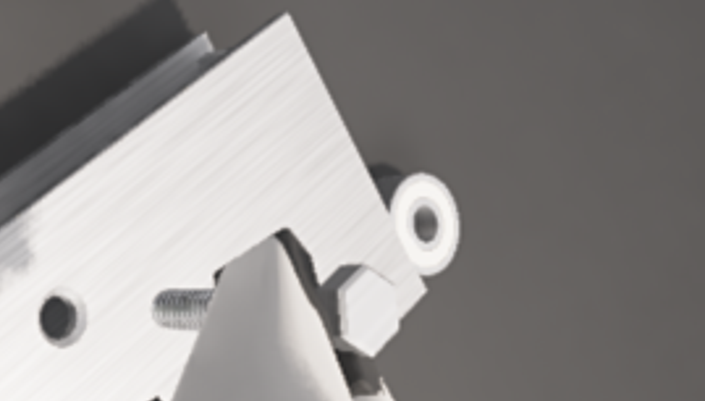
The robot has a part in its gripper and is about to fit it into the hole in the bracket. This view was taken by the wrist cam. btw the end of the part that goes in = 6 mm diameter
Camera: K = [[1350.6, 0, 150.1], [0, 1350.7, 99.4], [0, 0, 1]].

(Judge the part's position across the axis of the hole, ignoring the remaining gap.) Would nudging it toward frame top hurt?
Yes

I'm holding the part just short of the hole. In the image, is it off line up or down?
up

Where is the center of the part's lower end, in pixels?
(166, 309)

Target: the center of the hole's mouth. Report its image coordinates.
(62, 317)

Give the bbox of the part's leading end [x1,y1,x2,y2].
[150, 288, 182, 330]

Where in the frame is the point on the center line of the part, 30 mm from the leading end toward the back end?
(316, 309)

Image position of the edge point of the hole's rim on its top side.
(63, 294)

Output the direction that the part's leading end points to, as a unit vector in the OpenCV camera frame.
[-0.60, 0.12, 0.79]

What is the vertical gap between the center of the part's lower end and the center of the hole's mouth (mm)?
27.4 mm

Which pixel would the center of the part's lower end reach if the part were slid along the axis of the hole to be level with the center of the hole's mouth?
(59, 309)

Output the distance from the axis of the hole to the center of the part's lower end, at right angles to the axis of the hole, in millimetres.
1.3 mm
